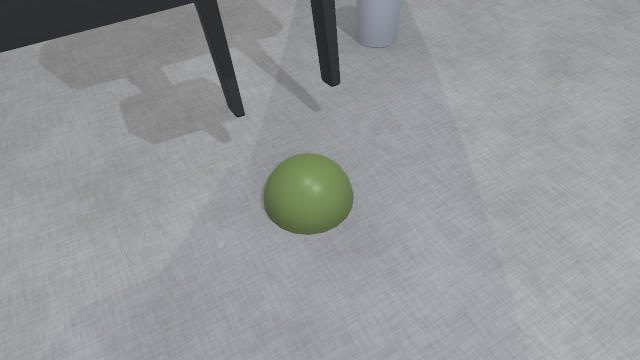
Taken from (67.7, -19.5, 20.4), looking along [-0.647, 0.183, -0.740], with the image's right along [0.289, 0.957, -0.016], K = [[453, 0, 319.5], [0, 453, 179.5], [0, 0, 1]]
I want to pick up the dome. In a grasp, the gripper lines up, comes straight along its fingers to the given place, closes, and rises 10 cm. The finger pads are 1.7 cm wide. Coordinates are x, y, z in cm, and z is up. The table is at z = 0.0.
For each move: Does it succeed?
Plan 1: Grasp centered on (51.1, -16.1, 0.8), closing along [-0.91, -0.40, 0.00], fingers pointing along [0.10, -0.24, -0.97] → Yes.
